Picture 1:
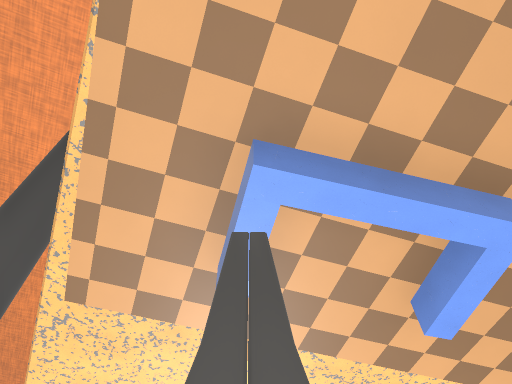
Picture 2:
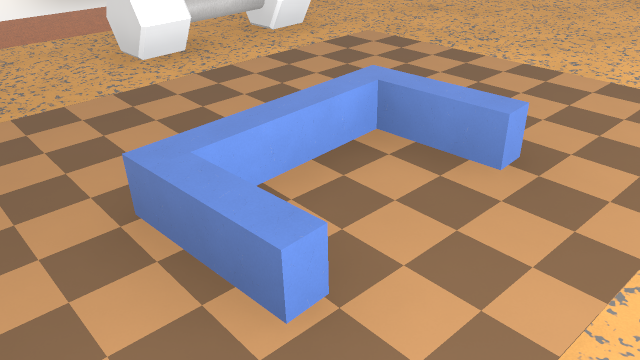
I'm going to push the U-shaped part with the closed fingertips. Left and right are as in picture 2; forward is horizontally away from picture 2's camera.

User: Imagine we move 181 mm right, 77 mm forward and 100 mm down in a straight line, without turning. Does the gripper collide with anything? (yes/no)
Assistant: yes
